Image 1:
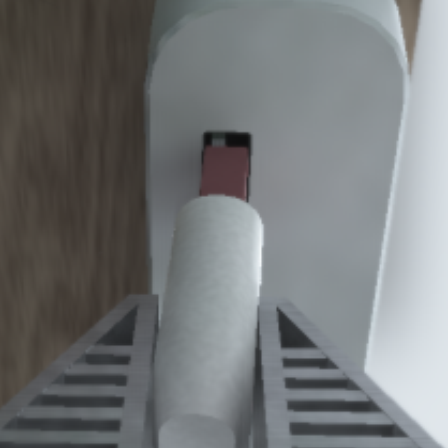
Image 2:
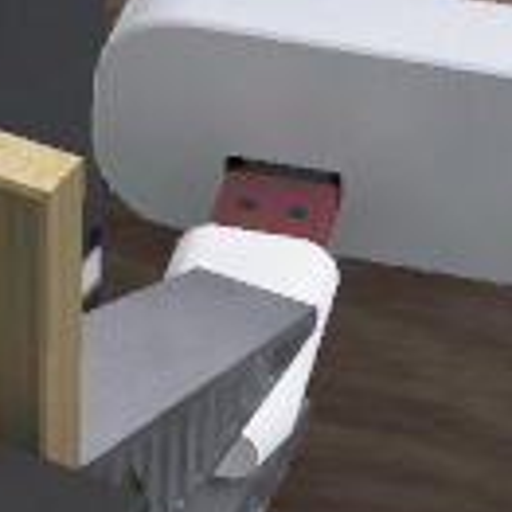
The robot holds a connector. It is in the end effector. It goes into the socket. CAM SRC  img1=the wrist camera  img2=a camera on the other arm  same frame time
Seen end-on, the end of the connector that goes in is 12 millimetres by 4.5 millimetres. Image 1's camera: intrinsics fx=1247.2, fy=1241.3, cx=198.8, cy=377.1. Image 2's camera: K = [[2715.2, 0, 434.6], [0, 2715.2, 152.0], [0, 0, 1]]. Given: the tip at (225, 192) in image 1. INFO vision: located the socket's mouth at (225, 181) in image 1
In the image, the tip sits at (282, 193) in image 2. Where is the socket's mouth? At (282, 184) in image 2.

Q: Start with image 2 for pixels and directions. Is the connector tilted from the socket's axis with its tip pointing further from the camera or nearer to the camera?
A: nearer
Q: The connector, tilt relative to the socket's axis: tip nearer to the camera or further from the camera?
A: nearer
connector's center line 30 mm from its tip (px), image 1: (205, 383)
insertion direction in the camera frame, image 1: [0.03, -0.69, 0.72]
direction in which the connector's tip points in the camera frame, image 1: [0.08, -0.68, 0.73]
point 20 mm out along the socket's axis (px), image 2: (242, 295)
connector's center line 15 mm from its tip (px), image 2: (251, 281)
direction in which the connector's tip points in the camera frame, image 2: [0.17, -0.59, 0.79]
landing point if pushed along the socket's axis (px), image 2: (285, 184)
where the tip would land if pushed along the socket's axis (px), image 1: (225, 184)
